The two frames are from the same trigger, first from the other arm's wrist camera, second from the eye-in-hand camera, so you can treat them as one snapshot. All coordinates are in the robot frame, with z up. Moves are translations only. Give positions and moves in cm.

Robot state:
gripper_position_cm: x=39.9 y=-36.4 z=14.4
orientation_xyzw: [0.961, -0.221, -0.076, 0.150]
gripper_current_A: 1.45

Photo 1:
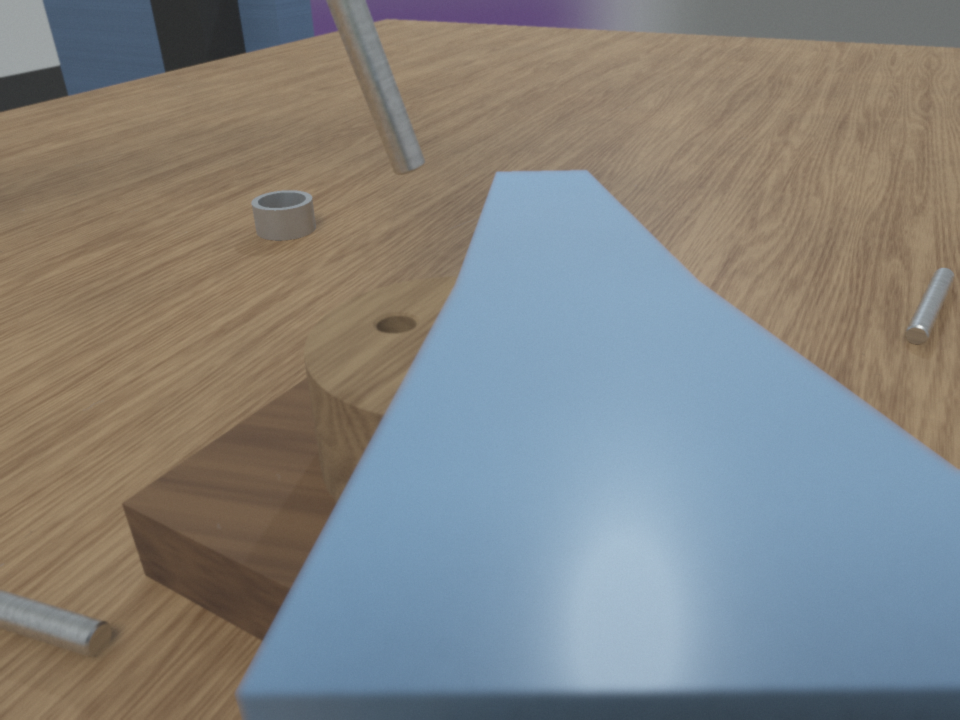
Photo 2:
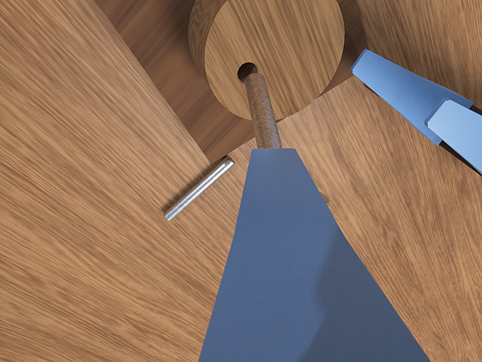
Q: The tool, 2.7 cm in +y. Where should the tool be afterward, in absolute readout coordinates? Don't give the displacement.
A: x=39.9 y=-33.7 z=14.4
